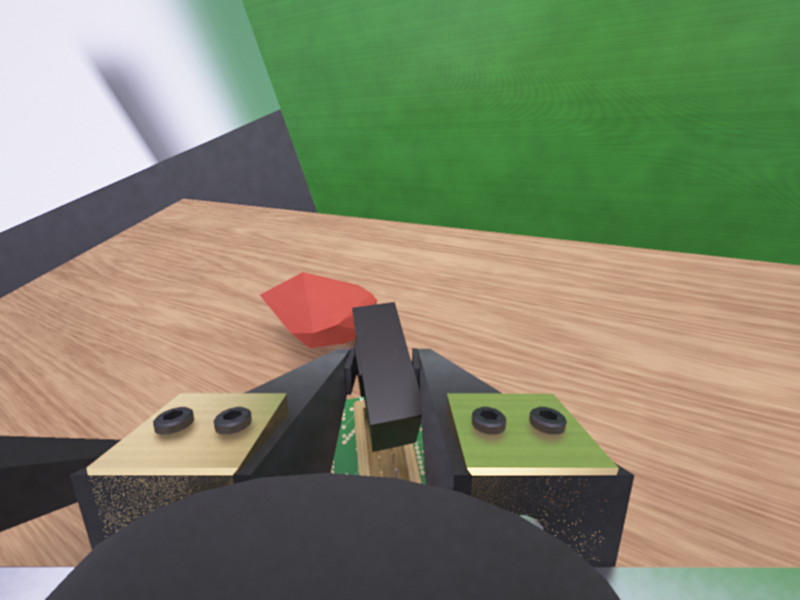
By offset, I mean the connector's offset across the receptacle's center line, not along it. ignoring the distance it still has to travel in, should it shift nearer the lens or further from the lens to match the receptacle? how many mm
nearer the lens, 5 mm
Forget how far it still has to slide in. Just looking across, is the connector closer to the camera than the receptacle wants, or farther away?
farther away
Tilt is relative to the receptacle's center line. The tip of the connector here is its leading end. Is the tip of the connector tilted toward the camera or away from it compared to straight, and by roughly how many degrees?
Away from the camera, 8°
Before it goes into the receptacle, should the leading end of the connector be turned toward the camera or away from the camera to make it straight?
toward
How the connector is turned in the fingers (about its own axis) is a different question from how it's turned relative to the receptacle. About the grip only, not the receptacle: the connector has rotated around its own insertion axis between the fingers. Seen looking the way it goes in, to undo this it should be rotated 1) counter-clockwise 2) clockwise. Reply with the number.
2
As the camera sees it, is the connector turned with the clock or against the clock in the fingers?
against
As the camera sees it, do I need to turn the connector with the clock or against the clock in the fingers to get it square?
with
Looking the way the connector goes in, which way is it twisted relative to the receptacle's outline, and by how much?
Counterclockwise, 3°
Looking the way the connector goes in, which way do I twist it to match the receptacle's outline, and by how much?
Clockwise, 3°
